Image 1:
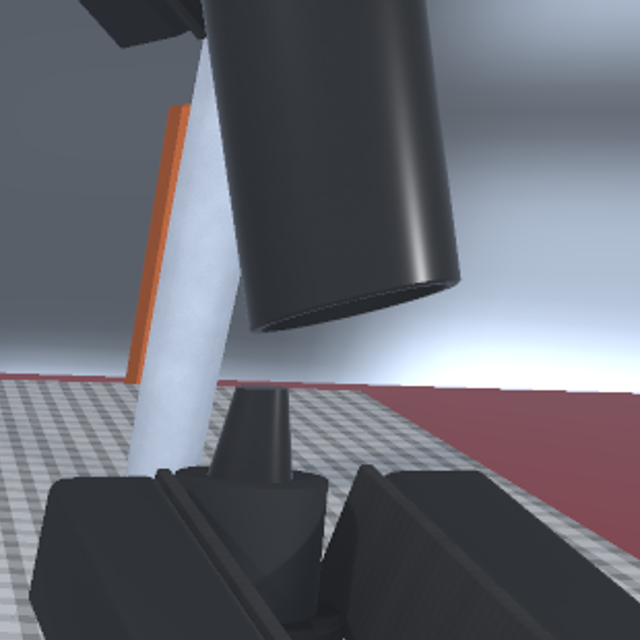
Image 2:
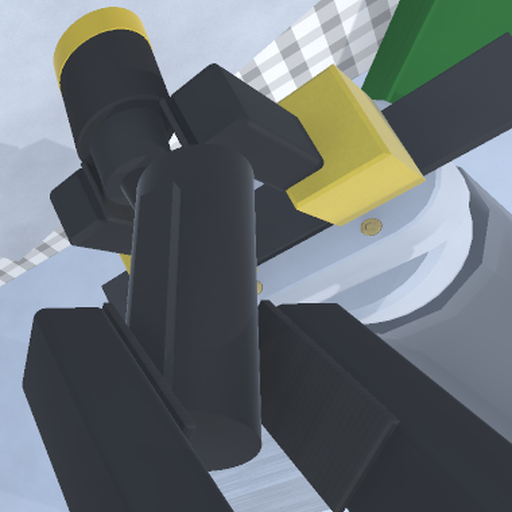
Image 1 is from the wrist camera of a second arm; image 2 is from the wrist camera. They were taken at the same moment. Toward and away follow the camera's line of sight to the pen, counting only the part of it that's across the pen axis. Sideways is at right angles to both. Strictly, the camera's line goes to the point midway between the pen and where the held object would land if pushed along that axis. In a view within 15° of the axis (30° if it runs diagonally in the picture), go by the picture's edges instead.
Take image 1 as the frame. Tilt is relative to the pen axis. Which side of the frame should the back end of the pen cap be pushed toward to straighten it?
Right
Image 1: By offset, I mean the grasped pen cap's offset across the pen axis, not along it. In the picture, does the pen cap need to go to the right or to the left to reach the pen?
It needs to go to the left.
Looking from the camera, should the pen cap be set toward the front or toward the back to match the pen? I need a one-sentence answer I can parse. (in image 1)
It should be set toward the front.
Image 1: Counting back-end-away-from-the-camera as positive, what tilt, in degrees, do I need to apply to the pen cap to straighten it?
-7 degrees
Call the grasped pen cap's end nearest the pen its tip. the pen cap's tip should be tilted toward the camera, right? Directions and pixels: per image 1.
no
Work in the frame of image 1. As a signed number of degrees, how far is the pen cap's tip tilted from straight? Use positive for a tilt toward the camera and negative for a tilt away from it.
+7°
